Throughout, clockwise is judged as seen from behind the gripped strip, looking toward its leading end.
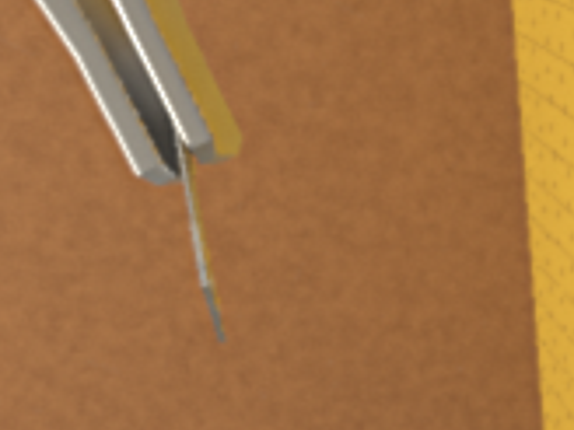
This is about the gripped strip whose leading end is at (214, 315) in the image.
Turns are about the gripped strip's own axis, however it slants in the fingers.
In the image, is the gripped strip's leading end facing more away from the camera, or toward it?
Toward

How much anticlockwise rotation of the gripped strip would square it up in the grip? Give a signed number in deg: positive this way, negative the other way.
-20
